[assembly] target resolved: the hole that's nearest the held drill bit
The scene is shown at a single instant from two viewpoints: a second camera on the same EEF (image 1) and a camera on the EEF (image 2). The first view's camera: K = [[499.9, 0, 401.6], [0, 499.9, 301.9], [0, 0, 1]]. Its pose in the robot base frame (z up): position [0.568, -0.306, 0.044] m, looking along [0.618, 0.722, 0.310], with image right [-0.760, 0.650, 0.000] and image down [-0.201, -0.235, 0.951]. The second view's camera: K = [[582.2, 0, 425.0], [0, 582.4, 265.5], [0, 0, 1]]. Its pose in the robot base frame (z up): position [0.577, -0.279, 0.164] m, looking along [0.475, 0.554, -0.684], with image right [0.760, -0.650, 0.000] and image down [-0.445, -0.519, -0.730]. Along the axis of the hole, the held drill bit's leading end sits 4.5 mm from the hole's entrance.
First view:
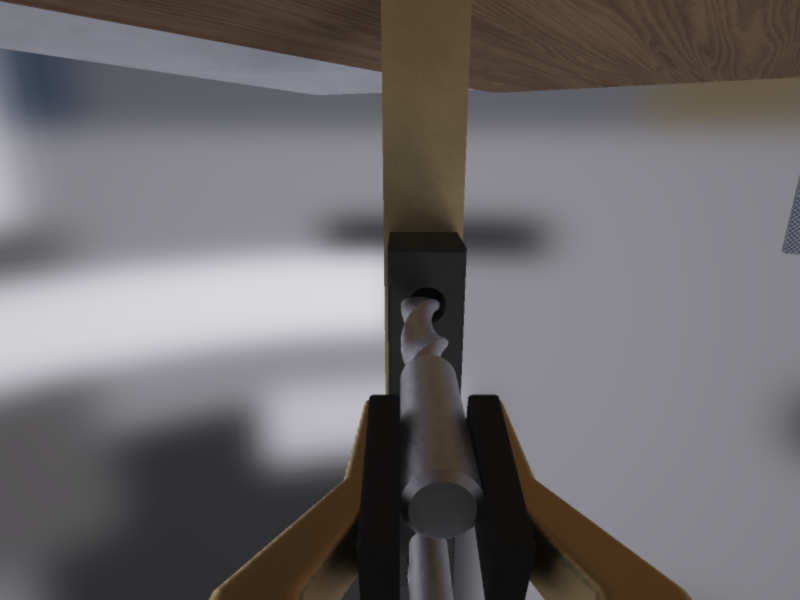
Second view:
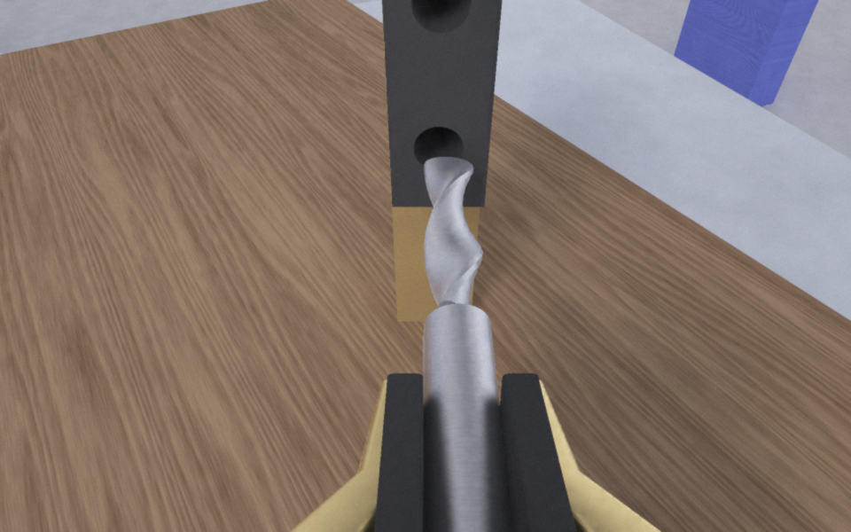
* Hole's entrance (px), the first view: [427, 305]
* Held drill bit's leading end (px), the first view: [420, 305]
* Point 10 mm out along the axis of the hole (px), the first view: [428, 316]
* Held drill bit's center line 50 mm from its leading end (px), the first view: [428, 385]
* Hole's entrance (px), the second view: [438, 149]
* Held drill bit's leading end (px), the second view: [448, 166]
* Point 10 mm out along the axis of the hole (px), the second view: [439, 173]
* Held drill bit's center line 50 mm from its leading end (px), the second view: [457, 337]
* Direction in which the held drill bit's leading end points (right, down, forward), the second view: [0.00, -0.68, 0.73]
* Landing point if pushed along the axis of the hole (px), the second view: [448, 155]
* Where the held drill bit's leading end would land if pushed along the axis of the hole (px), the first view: [419, 300]
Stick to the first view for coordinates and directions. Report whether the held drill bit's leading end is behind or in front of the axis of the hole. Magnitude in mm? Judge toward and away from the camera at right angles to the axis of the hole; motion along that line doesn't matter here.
In front, 2.0 mm
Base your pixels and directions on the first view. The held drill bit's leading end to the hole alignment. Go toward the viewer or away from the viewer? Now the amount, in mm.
Away, 2.0 mm
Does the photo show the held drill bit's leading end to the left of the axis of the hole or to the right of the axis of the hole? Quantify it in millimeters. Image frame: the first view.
Left, 2.0 mm
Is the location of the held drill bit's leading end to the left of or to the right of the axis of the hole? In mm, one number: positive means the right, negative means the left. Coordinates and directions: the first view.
-2.0
